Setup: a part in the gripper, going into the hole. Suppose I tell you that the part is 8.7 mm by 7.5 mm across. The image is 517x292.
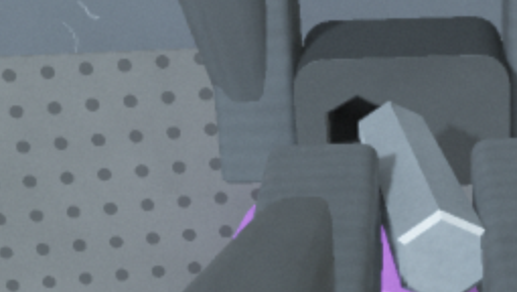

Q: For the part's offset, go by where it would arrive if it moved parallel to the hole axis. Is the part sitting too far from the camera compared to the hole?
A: No
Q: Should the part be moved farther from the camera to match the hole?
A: Yes
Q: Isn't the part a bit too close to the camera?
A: Yes
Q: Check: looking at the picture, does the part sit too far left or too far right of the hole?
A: Too far right
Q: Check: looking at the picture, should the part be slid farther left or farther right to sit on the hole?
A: Farther left
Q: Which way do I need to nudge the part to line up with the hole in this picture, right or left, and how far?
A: Left, 4.1 mm
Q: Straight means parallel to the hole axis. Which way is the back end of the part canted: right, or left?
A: It's canted right.
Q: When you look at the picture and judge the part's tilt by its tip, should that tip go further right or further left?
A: The tip should go further right.
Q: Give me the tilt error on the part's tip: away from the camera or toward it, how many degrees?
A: Away from the camera, 10.3°
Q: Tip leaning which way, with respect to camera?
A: Away from the camera.
